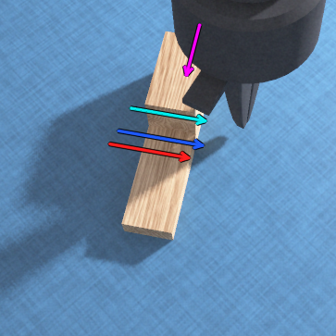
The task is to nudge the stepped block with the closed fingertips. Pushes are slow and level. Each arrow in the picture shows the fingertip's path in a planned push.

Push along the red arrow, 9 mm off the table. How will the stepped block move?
It slides, and turns counterclockwise by about 30° (seen from above).
